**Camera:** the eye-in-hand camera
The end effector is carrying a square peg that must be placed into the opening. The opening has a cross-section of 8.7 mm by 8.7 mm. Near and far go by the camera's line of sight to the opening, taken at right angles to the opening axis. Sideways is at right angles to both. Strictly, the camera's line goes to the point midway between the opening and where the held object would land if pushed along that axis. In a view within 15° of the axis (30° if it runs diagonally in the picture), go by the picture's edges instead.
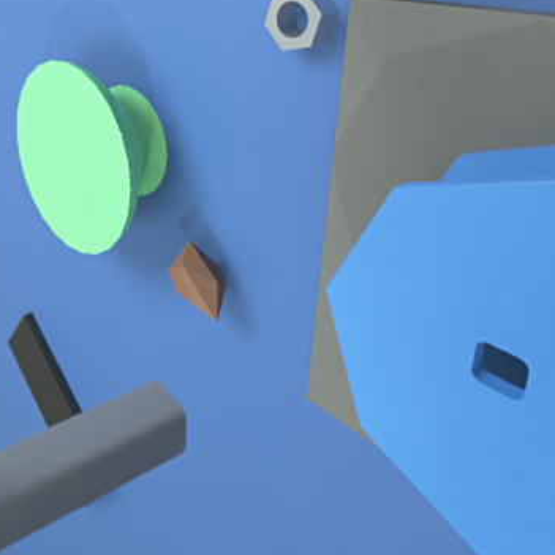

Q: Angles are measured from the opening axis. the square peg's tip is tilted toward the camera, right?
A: yes

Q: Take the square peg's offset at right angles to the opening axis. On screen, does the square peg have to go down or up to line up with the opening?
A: Down

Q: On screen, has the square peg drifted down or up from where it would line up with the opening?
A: Up

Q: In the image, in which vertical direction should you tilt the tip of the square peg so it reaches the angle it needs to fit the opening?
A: Up

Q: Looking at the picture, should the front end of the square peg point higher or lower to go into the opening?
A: higher

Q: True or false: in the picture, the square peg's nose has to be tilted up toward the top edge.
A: True
